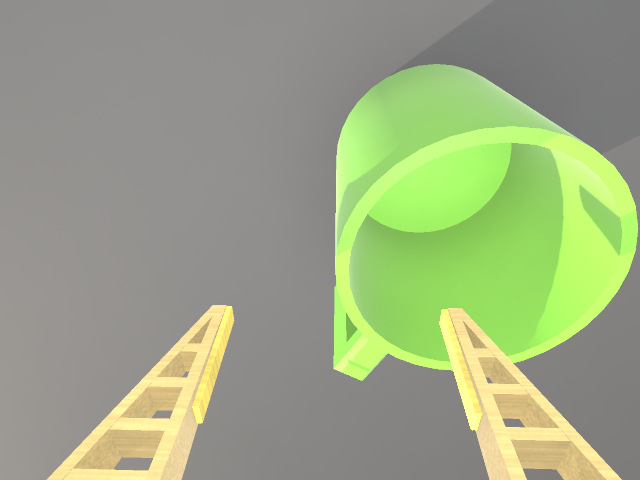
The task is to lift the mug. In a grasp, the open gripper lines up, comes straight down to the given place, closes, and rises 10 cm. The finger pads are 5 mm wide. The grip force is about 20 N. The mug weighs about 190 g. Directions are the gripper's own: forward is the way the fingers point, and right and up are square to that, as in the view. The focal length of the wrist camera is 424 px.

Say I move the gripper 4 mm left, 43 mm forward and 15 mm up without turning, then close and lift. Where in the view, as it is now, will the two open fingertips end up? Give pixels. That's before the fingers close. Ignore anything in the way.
(242, 194) and (408, 195)

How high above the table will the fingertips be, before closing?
41 mm

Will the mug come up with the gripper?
Yes.
